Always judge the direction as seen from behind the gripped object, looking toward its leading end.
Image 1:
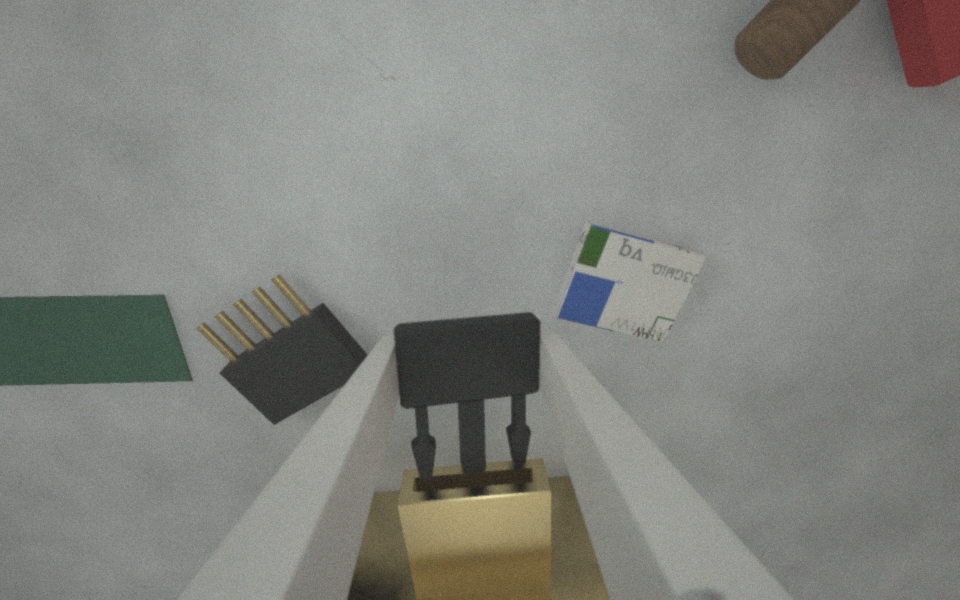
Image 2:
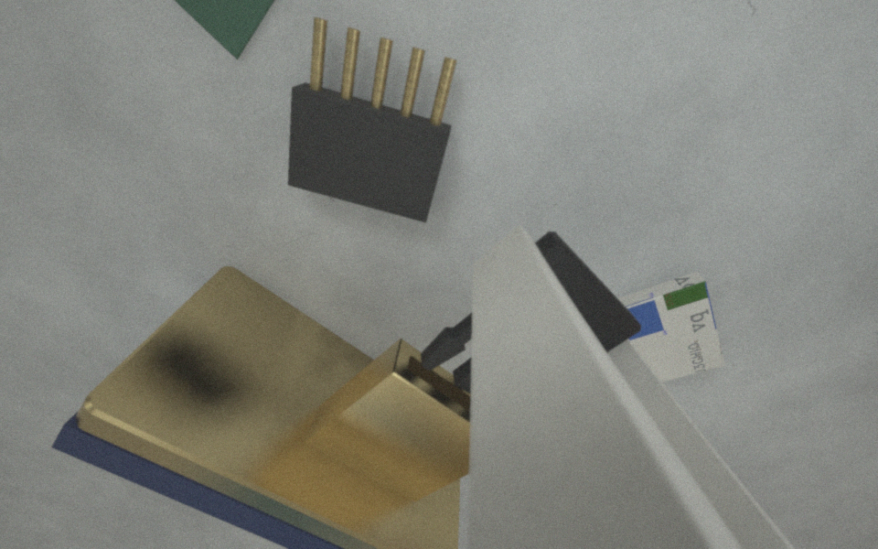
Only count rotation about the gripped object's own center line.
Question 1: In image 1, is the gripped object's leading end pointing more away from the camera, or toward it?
Away
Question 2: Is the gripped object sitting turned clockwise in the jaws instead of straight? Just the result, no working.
No
